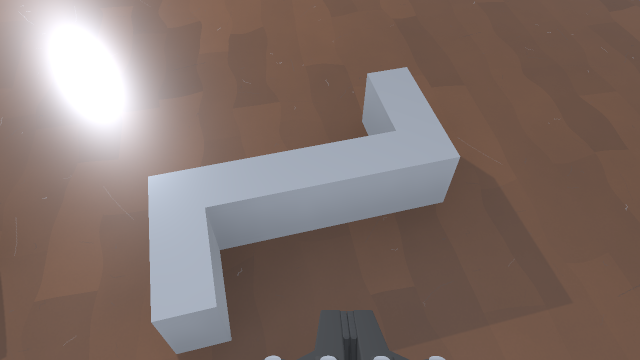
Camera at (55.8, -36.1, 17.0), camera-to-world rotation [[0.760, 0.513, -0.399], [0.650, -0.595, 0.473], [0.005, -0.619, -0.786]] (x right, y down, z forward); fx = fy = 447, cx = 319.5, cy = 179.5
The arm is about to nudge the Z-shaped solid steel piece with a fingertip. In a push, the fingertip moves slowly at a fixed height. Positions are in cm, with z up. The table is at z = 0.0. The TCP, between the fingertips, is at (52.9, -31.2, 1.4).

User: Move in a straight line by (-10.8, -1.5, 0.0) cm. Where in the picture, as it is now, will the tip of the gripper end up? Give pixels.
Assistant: (129, 192)

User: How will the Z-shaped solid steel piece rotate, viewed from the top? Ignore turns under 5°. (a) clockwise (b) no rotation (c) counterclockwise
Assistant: a

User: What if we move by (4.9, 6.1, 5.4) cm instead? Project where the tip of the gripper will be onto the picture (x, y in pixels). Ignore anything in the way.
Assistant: (630, 204)

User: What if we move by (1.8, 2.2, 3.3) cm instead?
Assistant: (444, 274)
